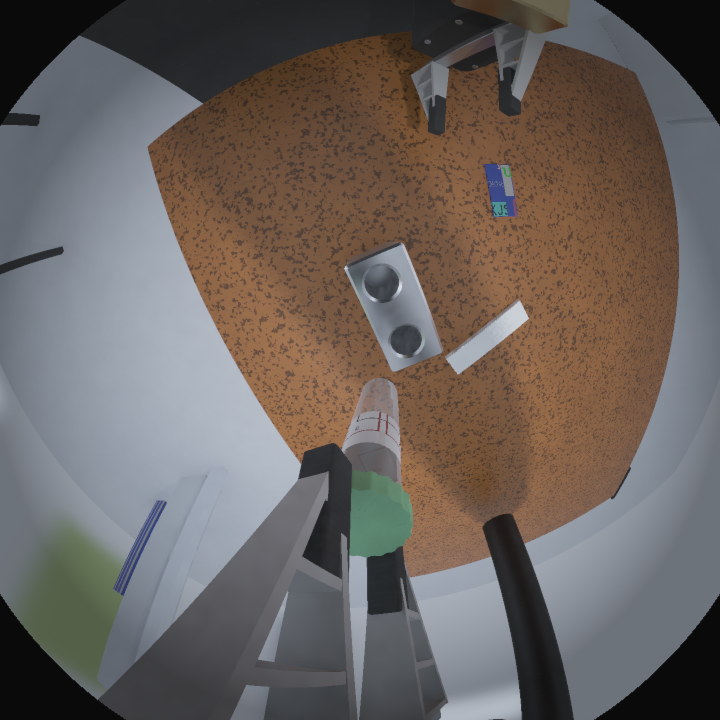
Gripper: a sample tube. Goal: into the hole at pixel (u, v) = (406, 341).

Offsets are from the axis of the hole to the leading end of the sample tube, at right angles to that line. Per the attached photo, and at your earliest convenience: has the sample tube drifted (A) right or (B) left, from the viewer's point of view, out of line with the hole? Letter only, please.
B

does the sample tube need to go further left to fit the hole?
no

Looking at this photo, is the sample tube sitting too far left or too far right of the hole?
It's sitting too far left.

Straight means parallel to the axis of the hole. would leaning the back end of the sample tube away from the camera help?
yes

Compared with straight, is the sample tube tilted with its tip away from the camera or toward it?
It's tilted with its tip away from the camera.

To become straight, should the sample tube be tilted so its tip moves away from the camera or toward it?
It should be tilted so its tip moves toward the camera.

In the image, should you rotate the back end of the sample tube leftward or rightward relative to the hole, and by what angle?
Rightward, 2°

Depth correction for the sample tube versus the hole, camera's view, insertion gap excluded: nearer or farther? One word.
nearer

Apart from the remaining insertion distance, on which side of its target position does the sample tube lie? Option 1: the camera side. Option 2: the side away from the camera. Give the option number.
2

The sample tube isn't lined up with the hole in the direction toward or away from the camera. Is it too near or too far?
Too far
